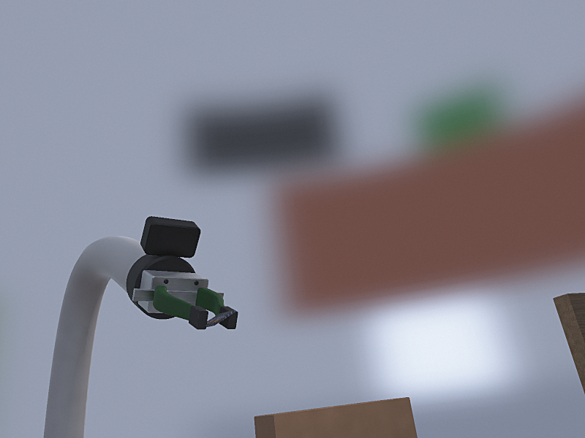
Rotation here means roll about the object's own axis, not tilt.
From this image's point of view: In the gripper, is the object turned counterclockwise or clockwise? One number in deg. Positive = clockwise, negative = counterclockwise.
-30
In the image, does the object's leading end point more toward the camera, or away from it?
Toward
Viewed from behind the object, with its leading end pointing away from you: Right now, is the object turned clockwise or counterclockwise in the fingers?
Clockwise
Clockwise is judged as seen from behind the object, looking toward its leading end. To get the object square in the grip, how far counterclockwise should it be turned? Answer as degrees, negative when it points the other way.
+30
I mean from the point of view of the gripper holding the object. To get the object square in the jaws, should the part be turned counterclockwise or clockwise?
Counterclockwise
